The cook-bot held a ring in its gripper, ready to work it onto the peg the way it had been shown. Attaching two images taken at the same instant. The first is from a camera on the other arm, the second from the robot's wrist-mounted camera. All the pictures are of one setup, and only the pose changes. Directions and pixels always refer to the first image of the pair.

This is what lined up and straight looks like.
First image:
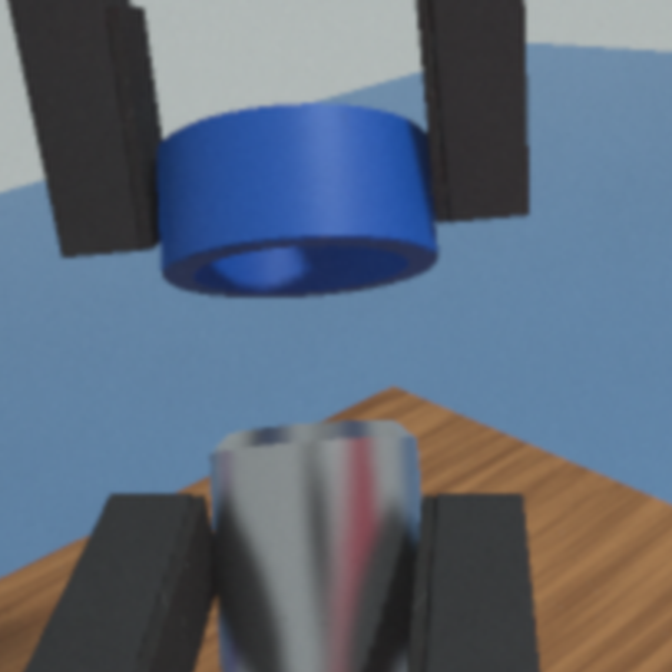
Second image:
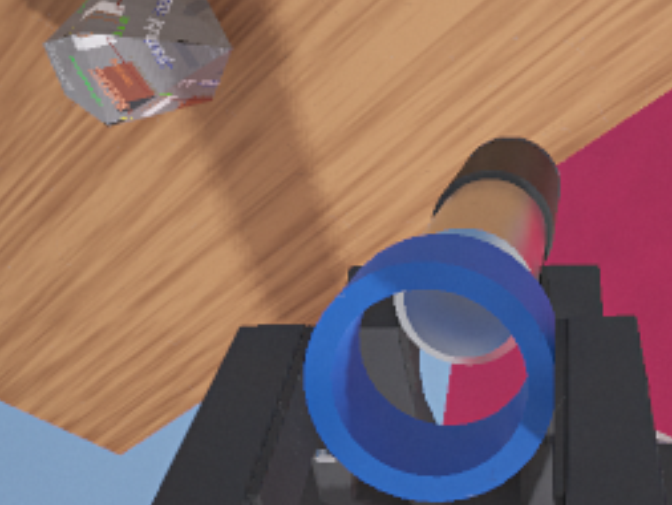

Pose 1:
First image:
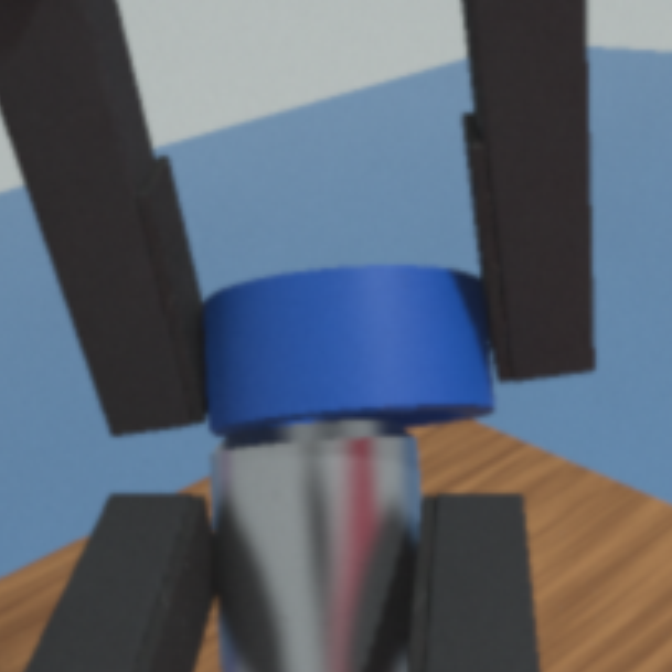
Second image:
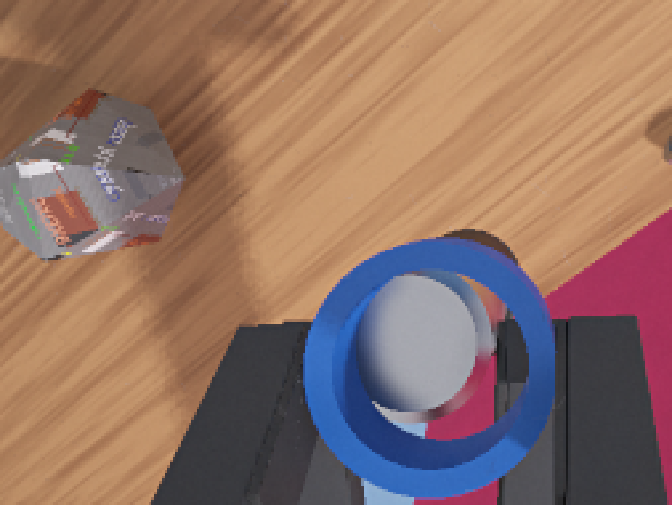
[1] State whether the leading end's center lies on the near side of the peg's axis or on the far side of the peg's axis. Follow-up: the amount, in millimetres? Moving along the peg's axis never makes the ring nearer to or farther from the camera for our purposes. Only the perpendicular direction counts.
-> Near side, 1.6 mm

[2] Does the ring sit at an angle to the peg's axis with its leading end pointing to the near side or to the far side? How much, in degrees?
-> 0 degrees

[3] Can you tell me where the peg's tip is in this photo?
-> (312, 429)

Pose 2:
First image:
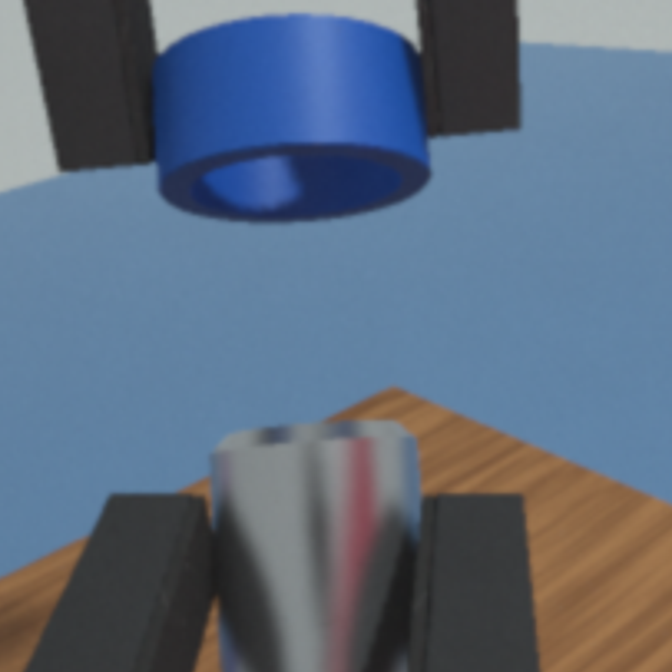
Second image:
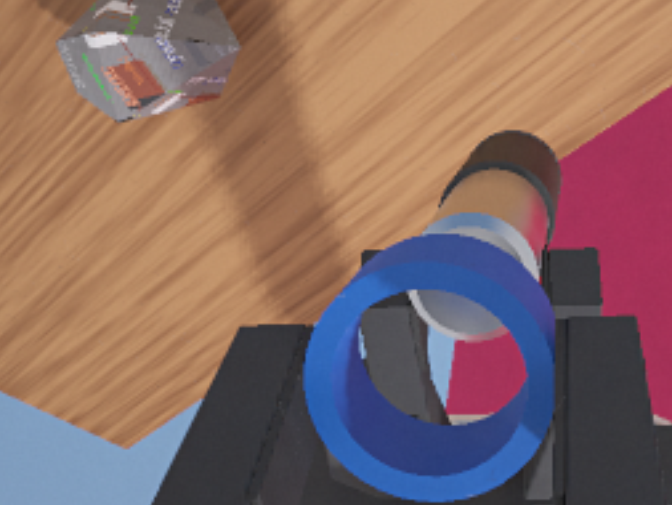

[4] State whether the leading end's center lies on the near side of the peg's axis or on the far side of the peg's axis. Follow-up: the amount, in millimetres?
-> Near side, 0.3 mm

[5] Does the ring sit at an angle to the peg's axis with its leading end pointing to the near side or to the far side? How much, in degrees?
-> 0 degrees

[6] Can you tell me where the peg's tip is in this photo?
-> (312, 429)

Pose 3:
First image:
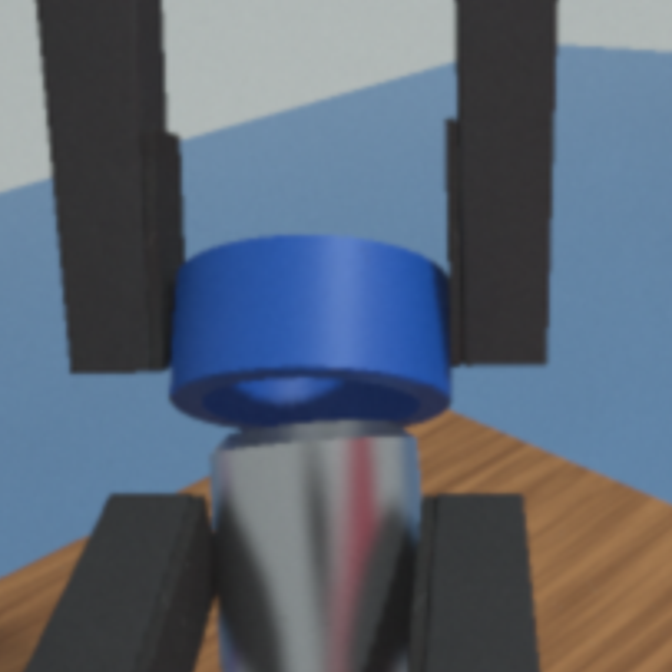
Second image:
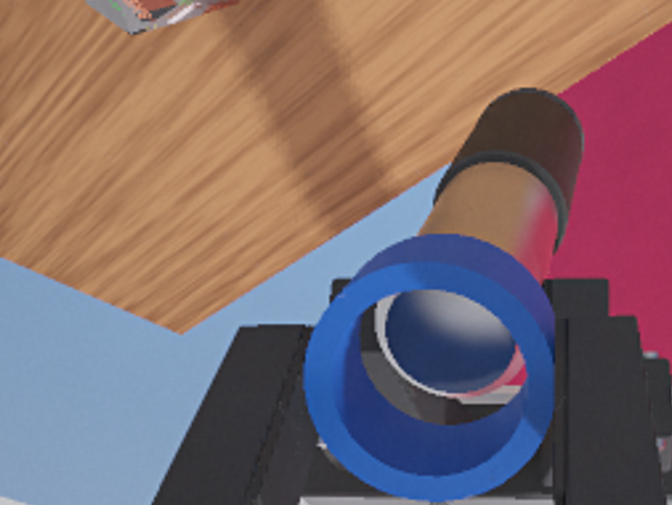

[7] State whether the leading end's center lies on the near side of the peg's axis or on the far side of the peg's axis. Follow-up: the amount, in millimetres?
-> Far side, 0.4 mm

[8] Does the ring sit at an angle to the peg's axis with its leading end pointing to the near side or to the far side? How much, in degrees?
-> Near side, 8 degrees

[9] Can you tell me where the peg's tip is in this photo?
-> (312, 429)
